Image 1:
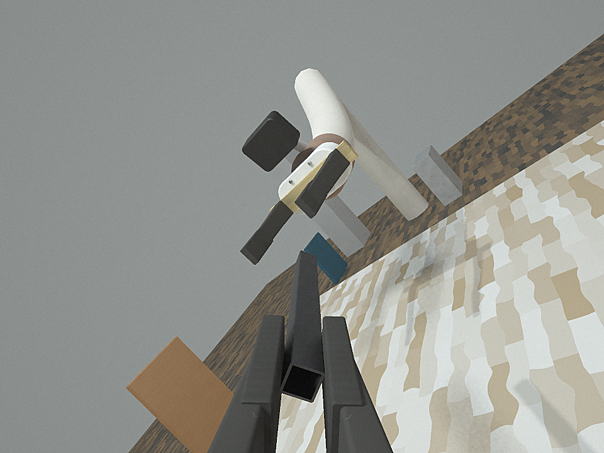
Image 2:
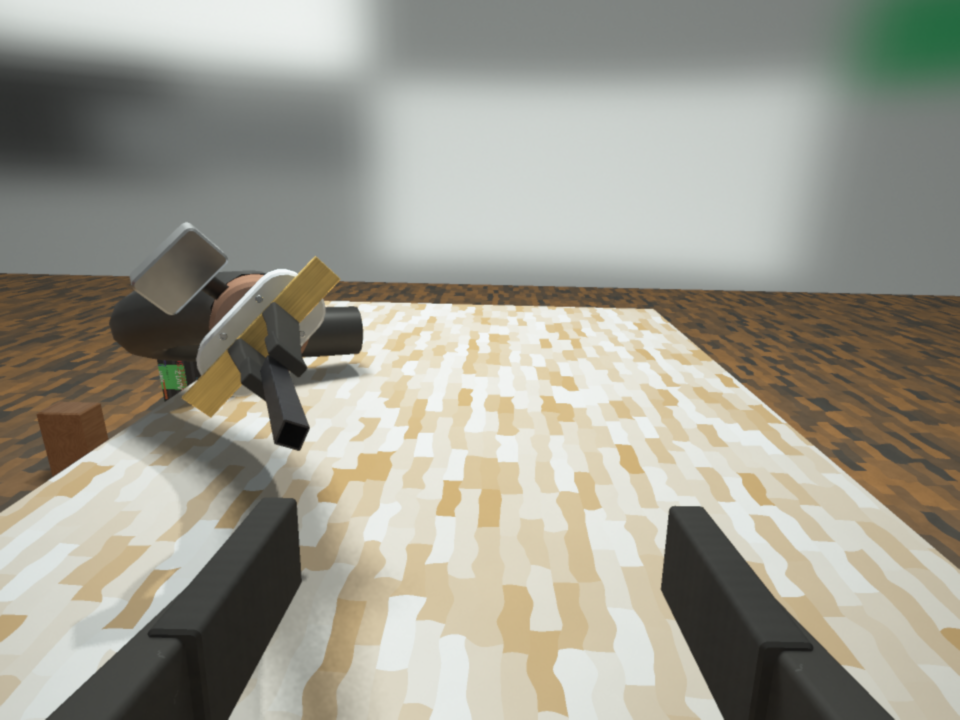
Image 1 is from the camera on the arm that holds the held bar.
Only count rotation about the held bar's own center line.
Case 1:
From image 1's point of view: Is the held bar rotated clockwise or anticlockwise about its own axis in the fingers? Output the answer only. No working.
clockwise
